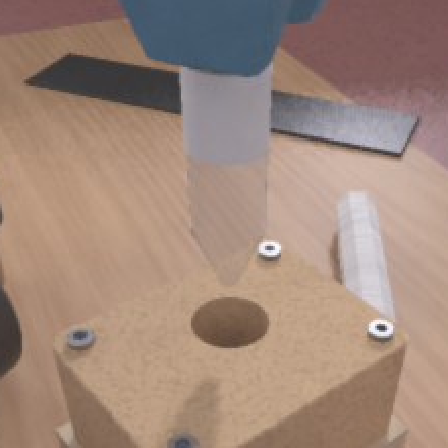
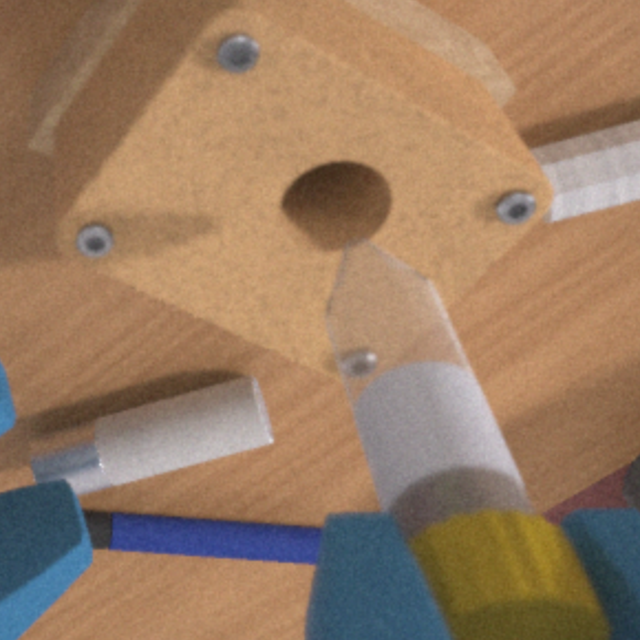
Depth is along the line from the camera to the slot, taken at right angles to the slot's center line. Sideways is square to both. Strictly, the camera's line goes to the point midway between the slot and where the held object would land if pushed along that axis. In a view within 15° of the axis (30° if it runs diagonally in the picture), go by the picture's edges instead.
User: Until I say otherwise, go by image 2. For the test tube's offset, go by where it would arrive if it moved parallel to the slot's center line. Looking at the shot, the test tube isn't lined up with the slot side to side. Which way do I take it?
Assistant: Left

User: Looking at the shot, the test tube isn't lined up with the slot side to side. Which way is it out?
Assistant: Right

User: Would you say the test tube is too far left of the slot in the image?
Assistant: No
